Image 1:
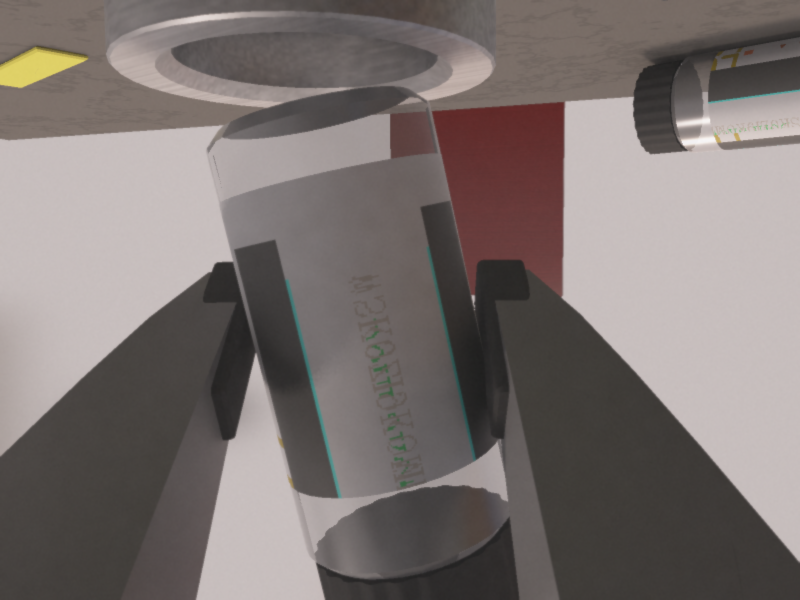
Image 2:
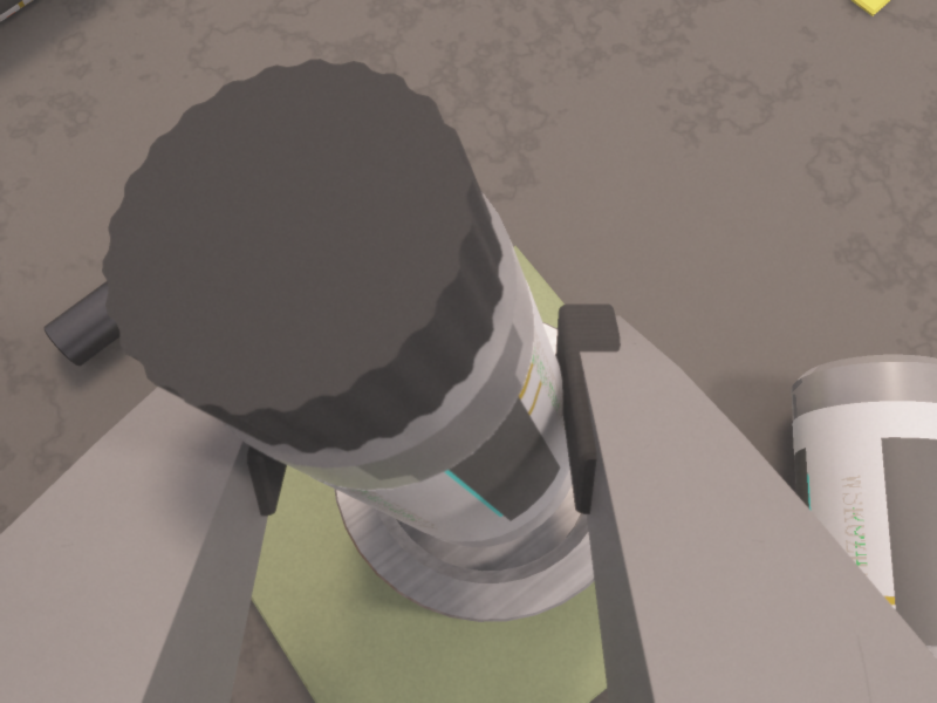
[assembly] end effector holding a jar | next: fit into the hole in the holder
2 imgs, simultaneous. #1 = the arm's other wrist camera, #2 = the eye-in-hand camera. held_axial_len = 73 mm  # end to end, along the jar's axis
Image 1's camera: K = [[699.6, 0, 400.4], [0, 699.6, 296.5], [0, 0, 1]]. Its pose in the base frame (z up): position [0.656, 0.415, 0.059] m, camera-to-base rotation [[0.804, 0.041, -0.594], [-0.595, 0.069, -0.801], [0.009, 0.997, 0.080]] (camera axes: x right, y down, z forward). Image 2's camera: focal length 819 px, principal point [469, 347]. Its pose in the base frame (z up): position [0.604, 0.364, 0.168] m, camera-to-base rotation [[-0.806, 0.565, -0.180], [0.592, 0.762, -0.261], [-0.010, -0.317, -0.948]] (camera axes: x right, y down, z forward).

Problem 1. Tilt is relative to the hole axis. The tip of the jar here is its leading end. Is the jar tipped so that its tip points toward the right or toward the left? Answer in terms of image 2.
Its tip points toward the right.

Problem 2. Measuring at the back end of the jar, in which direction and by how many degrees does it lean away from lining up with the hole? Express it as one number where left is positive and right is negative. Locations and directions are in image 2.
+12°
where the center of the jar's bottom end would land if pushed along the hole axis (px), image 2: [482, 453]
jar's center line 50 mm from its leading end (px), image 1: [396, 459]
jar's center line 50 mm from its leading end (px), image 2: [378, 331]
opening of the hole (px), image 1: [307, 75]
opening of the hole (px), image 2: [488, 457]
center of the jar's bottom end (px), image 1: [316, 115]

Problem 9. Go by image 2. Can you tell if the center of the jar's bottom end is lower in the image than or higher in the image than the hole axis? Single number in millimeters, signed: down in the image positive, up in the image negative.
-0.6

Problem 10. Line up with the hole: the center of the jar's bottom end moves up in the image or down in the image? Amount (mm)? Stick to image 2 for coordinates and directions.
down, 0.6 mm

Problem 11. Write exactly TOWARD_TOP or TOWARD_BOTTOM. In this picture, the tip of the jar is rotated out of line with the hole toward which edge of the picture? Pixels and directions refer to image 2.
TOWARD_BOTTOM

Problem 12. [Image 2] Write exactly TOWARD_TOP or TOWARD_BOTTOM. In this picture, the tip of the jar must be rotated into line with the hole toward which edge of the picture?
TOWARD_TOP
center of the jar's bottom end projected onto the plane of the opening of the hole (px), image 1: [315, 76]
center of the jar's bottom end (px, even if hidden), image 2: [482, 446]
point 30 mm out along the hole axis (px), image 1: [312, 295]
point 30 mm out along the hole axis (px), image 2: [490, 411]
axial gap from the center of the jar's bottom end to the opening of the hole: 5.2 mm

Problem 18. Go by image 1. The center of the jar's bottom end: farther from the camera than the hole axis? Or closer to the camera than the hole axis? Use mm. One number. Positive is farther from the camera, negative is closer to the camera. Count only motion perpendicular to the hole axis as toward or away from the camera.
0.5

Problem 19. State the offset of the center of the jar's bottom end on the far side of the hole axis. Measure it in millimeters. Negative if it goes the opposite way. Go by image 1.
0.5
